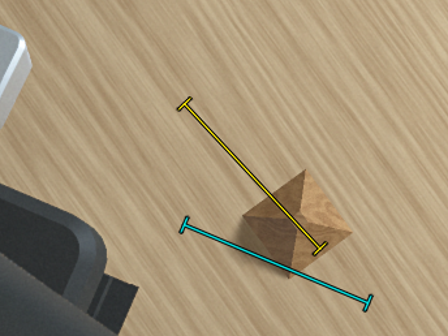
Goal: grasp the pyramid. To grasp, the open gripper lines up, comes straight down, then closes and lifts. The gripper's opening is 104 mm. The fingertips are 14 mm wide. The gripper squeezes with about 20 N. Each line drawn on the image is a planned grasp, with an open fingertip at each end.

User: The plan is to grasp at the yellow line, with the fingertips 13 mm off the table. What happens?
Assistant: It slips out of the fingers as they lift.
